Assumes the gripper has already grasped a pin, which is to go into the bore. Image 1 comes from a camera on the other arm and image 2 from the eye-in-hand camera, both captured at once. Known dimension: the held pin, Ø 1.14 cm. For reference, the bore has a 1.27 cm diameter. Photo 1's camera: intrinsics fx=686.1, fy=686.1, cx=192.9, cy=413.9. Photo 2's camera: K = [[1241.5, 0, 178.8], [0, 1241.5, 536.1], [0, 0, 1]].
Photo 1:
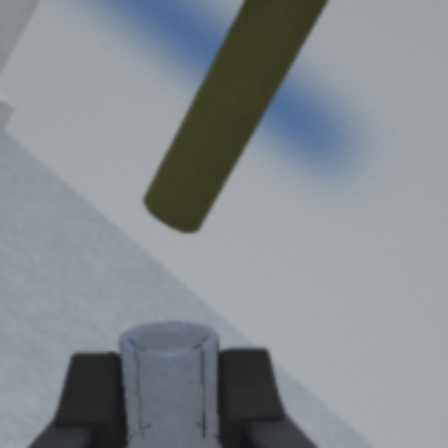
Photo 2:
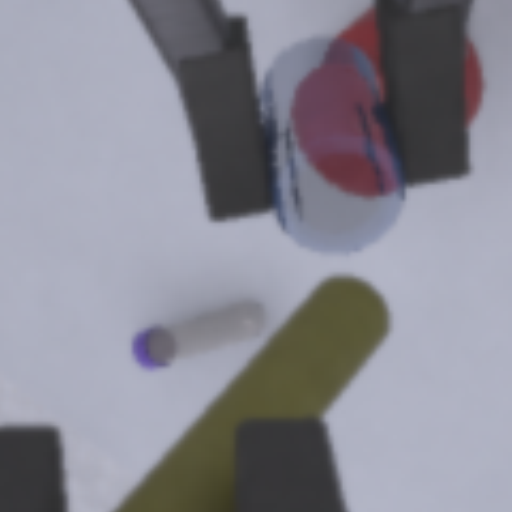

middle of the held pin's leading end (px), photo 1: [168, 218]
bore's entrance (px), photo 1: [168, 336]
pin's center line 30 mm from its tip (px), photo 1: [257, 54]
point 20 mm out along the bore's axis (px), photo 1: [164, 226]
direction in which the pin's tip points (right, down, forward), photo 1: [-0.49, 0.75, 0.45]
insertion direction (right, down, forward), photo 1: [0.02, 0.90, 0.44]
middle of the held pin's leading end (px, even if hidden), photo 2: [353, 310]
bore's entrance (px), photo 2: [339, 198]
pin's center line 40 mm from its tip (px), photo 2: [203, 486]
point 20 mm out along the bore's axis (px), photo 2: [354, 274]
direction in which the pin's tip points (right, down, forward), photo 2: [0.51, -0.61, 0.61]
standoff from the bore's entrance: 20.4 mm
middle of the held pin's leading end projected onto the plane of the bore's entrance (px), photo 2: [338, 230]
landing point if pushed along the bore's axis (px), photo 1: [173, 327]
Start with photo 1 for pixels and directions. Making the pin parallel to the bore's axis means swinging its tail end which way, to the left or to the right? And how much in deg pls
left, 30 degrees
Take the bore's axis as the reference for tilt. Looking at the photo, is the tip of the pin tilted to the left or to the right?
To the left.
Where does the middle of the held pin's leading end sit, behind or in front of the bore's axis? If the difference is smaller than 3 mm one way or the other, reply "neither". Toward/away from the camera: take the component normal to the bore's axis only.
behind
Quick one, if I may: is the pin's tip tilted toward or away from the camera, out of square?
Away
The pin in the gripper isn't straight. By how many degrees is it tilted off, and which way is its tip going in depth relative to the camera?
6°, tip away from the camera
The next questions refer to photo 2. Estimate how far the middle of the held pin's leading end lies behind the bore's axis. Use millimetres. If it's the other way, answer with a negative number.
+5.1
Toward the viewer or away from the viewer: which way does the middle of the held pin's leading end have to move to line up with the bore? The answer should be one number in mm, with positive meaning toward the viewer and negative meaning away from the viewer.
+5.1
